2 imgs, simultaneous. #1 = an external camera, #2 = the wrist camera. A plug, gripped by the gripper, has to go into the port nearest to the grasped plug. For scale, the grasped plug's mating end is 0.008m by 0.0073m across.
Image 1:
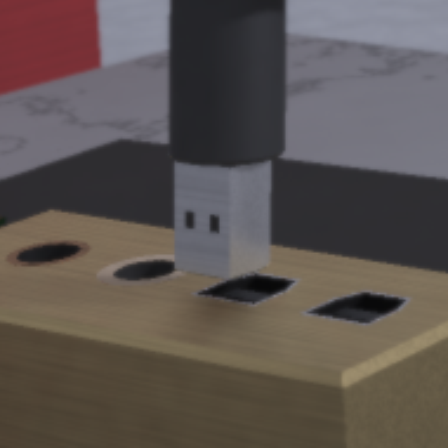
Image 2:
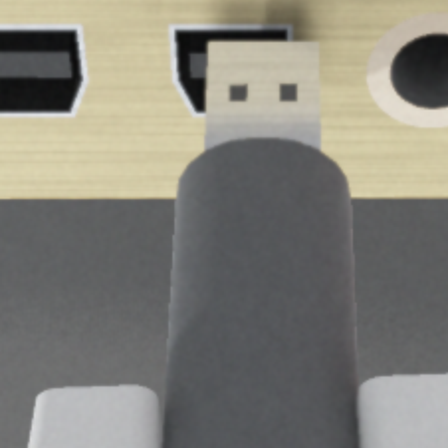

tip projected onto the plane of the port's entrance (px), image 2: [264, 62]
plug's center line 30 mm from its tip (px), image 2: [262, 400]
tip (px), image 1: [226, 268]
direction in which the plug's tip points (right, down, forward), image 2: [-0.02, -0.79, 0.62]
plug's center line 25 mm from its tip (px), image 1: [227, 33]
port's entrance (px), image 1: [250, 288]
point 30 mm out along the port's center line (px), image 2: [224, 358]
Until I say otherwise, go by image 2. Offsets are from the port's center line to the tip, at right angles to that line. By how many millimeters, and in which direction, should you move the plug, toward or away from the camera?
1 mm away from the camera
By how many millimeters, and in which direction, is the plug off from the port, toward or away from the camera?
1 mm toward the camera
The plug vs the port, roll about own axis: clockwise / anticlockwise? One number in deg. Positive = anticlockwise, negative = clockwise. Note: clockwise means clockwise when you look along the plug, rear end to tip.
0.5
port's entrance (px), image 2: [232, 71]
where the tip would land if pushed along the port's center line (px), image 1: [227, 287]
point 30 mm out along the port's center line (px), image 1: [233, 9]
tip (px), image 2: [264, 78]
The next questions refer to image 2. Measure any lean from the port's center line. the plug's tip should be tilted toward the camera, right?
no
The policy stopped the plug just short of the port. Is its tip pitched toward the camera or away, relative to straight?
Its tip is pitched toward the camera.
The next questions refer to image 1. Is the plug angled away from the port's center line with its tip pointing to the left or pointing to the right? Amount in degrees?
left, 3.8 degrees
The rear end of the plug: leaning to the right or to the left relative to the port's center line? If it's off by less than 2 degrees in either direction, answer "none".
right
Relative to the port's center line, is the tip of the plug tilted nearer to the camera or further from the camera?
nearer
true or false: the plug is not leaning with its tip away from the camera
true
